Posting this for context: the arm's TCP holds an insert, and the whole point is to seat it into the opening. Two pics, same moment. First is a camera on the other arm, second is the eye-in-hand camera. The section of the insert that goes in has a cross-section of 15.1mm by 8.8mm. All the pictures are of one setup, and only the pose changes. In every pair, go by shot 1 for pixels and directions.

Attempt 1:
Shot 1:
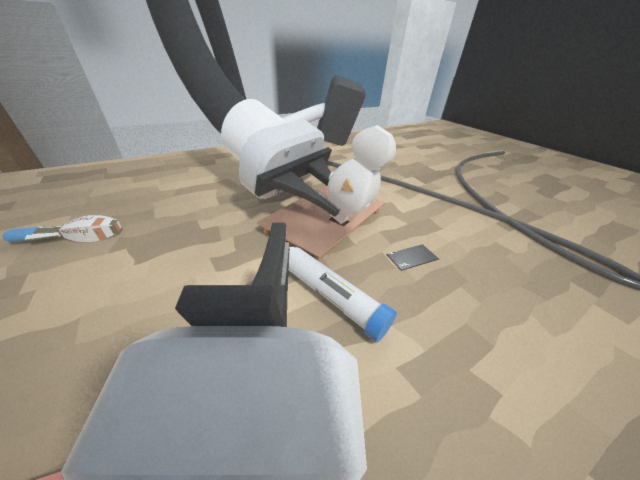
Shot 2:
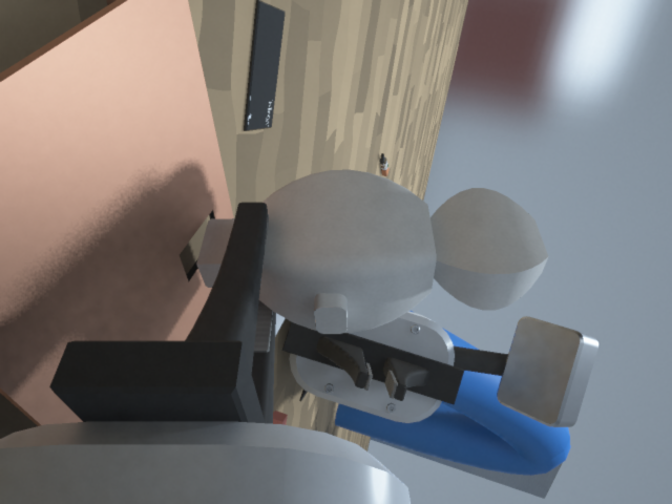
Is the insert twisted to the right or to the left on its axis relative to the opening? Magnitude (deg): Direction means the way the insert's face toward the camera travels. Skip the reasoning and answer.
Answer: 0 degrees
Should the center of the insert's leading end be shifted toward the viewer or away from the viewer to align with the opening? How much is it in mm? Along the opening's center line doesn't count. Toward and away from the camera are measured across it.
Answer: 1 mm toward
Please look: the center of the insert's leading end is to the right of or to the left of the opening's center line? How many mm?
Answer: 2 mm left
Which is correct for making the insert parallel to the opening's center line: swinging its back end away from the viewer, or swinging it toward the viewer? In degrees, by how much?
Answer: 7 degrees away
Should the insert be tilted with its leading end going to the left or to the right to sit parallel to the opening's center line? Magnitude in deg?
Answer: 17 degrees right
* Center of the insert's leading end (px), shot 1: [337, 217]
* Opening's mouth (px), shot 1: [339, 220]
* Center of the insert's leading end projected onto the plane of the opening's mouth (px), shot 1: [337, 219]

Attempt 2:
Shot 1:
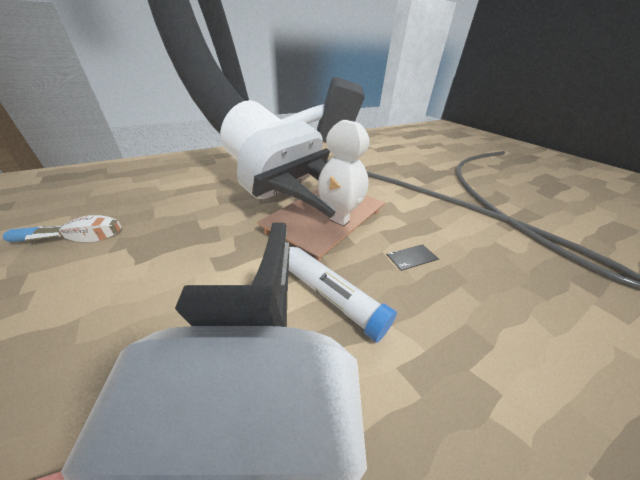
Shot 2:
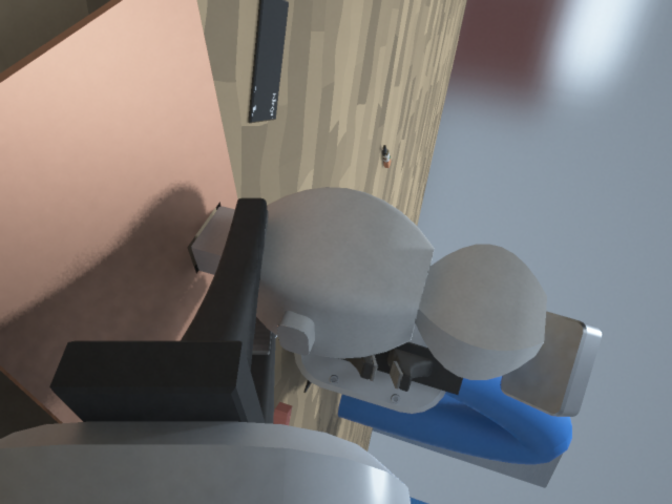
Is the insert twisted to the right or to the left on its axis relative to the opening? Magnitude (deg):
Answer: 0 degrees
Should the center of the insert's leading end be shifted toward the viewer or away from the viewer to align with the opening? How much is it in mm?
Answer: 0 mm
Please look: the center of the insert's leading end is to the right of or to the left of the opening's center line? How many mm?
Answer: 0 mm
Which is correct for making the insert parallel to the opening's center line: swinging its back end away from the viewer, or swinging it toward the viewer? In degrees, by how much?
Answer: 0 degrees
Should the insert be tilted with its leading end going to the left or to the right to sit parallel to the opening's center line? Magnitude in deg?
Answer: 0 degrees
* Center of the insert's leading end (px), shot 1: [339, 220]
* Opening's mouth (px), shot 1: [339, 220]
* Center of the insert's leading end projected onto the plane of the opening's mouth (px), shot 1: [339, 220]

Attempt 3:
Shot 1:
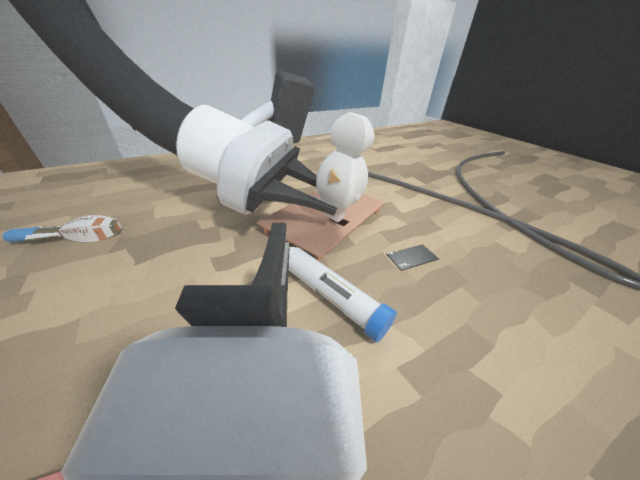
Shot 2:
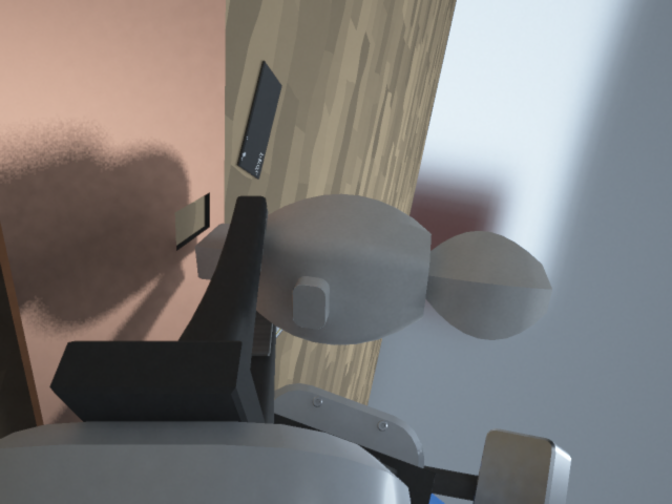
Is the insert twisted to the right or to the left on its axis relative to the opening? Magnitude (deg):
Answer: 0 degrees
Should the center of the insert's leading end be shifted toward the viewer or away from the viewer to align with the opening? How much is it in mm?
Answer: 4 mm away
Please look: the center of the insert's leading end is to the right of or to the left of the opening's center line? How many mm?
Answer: 5 mm left
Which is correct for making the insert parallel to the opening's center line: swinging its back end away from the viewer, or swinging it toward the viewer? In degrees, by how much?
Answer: 2 degrees toward
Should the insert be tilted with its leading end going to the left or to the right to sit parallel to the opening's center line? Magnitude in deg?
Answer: 7 degrees right
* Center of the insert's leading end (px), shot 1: [333, 216]
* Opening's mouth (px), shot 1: [339, 220]
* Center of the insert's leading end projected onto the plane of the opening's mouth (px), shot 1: [333, 222]
